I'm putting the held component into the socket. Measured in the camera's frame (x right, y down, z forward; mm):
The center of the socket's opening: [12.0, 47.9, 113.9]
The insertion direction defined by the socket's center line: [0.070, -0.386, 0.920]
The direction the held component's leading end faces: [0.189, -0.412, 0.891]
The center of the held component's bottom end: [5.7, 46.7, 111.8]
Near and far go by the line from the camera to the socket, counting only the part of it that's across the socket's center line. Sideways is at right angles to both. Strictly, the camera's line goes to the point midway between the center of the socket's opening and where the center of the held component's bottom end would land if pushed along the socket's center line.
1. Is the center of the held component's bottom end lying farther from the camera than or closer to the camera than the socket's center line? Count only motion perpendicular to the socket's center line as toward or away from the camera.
Closer
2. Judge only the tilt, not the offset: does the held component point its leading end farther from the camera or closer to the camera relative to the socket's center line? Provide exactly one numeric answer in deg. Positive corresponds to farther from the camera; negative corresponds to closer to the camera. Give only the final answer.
-2
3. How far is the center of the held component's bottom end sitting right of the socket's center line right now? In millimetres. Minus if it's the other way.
-6.1
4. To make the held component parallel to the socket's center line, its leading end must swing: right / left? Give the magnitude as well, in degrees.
7° left
